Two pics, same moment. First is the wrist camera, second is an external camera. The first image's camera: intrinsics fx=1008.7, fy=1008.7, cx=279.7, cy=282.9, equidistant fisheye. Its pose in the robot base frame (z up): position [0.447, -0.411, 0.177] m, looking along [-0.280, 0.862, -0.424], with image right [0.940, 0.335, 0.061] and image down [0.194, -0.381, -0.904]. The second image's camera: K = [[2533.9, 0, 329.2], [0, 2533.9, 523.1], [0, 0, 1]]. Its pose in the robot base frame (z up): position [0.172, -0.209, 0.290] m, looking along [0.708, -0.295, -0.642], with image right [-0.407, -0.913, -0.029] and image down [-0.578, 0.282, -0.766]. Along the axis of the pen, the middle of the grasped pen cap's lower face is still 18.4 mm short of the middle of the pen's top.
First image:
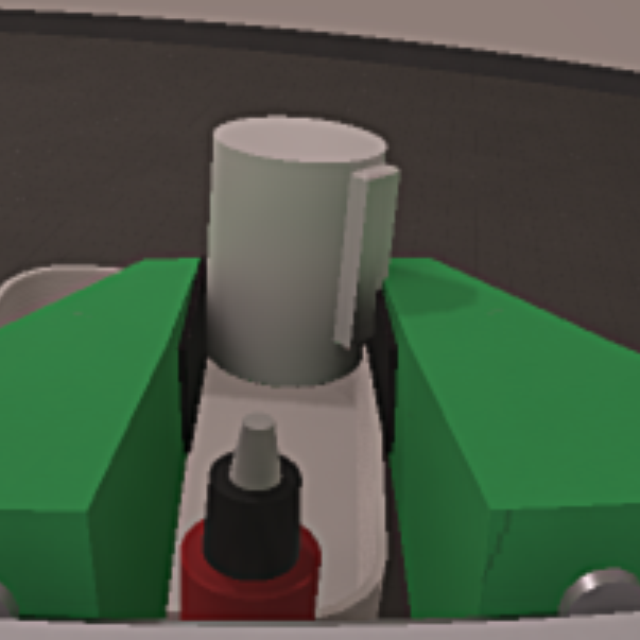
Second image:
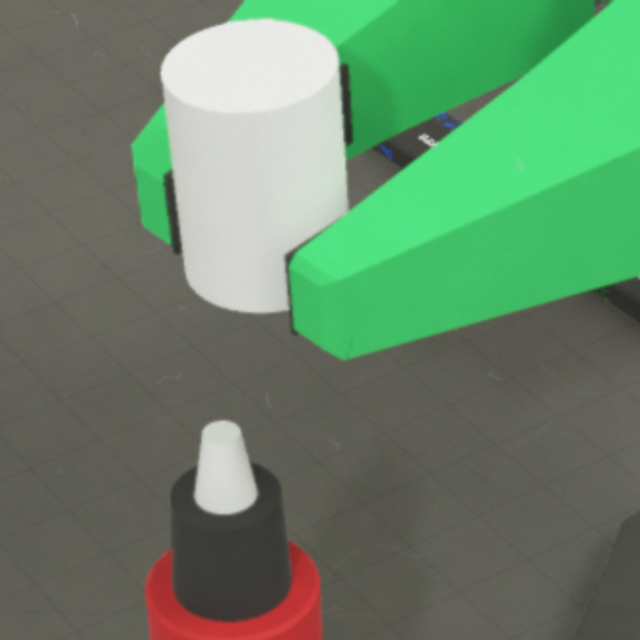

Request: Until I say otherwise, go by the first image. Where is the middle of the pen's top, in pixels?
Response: [258, 421]
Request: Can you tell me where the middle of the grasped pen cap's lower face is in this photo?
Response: [283, 350]
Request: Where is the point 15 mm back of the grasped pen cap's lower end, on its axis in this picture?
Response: [292, 240]
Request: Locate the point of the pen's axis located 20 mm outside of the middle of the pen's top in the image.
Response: [266, 299]
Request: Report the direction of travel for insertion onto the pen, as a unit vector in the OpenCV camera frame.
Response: [-0.06, 0.90, 0.42]
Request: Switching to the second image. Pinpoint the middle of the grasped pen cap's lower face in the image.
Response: [268, 264]
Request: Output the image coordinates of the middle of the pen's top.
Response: [221, 432]
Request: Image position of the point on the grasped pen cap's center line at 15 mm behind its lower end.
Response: [258, 161]
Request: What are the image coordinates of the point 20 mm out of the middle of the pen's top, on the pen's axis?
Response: [212, 300]
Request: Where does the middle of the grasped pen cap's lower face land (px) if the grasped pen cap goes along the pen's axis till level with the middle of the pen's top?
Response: [275, 385]
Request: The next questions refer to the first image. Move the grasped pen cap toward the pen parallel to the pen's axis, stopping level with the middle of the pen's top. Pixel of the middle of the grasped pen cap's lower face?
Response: [274, 466]
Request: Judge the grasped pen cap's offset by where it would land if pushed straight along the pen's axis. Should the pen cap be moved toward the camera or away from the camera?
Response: away from the camera
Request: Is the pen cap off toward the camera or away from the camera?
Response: toward the camera
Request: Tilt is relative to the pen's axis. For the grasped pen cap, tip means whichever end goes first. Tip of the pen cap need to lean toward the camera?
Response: No
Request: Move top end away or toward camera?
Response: toward
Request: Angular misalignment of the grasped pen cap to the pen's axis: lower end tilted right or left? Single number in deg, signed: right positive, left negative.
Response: -1
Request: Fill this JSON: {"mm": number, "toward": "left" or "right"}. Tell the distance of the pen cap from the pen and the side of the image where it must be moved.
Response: {"mm": 2.7, "toward": "left"}
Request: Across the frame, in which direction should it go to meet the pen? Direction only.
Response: left
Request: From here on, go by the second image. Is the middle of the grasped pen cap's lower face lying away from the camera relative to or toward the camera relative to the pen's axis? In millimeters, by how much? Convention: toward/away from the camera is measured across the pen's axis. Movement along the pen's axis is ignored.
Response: away, 9.2 mm
